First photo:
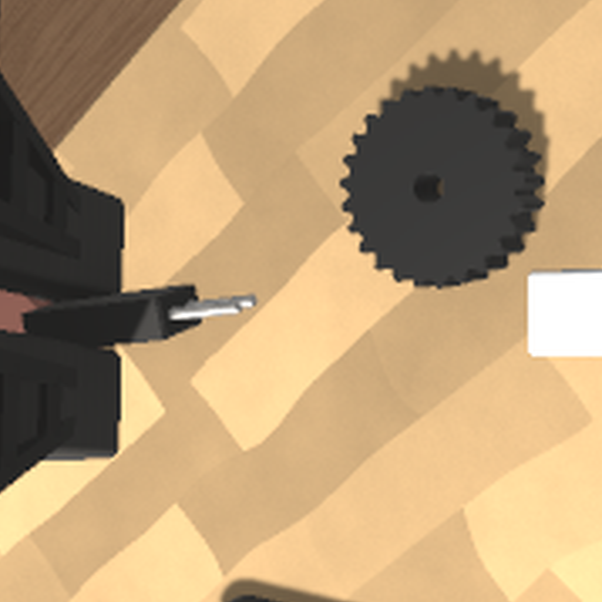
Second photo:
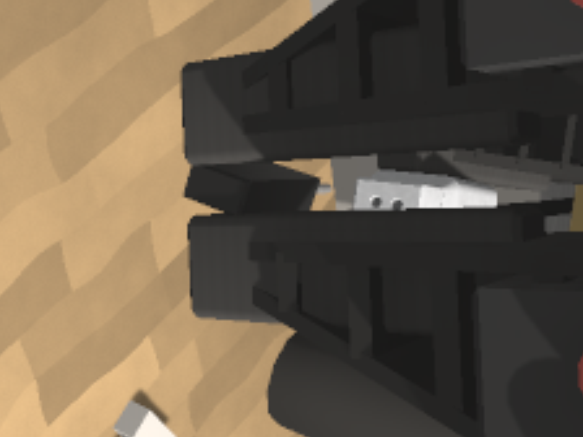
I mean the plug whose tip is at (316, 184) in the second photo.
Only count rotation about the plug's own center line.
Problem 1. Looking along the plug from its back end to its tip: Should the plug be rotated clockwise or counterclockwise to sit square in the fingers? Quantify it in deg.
Counterclockwise, 21 degrees

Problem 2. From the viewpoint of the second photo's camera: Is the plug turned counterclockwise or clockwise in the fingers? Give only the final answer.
Clockwise

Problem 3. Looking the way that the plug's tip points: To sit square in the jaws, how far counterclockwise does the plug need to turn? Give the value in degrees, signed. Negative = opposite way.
21

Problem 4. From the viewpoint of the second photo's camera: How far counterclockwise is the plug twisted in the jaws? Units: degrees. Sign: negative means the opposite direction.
-21
